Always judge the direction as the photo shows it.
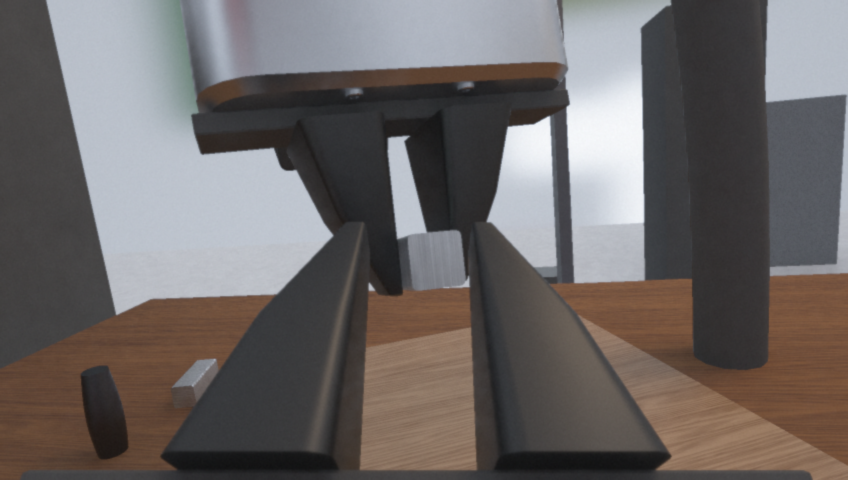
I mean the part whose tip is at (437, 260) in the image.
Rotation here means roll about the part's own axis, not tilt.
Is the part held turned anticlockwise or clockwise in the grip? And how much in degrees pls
Clockwise, 4.0°
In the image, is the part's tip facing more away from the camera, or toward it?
Toward
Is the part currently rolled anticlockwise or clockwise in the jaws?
Clockwise
